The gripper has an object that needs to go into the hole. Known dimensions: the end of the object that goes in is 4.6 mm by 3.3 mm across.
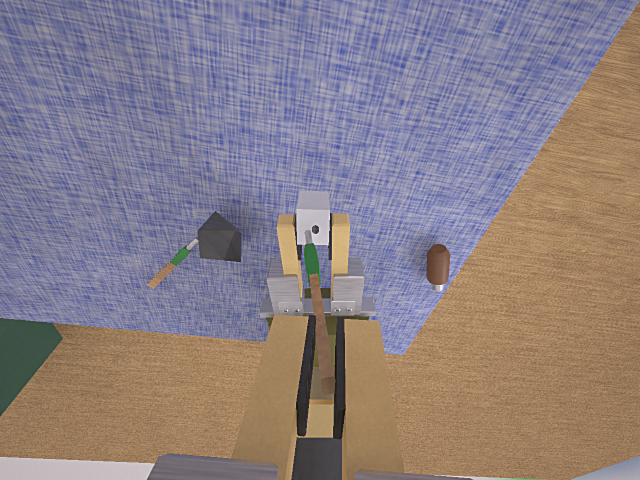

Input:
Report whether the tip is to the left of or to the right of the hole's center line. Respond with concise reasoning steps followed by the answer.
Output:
Tip at x=307, y=233, hole at x=315, y=229
Gap along the axis ≈ 2.5 mm
Pushed straight in, it lands at x=308, y=231
Its miss has a component of 7.3 px to the left
Scale that way ≈ 1.94 px/mm
Offset = 7.3 / 1.94 = 3.8 mm
Answer: Left

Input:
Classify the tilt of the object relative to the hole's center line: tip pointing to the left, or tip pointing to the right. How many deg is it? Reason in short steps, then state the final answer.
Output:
Tip at x=307, y=233
50 mm back along its center line: x=316, y=296
If it were straight, that would be at x=302, y=296
The difference has a component of 13.6 px to the right
At about 2.82 px/mm, that's 13.6 / 2.82 = 4.8 mm
Its rear end leans asin(4.8 / 50) = 6° that way, so its tip points to the left
Answer: 6° left

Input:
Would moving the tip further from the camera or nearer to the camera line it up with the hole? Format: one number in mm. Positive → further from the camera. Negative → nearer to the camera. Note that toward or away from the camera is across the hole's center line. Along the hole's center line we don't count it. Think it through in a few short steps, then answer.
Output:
Tip at x=307, y=233, hole at x=315, y=229
Gap along the axis ≈ 2.5 mm
Pushed straight in, it lands at x=308, y=231
Its miss has a component of 2.5 px further from the camera
Scale that way ≈ 1.75 px/mm
Offset = 2.5 / 1.75 = 1.4 mm
Answer: -1.4

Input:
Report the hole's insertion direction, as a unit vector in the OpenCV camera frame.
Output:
[-0.01, -0.49, 0.87]

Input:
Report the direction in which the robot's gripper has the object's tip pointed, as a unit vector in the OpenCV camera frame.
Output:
[-0.11, -0.49, 0.86]

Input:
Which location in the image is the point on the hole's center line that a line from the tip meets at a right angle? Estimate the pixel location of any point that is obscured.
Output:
x=315, y=231

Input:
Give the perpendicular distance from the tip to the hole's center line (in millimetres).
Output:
4.0
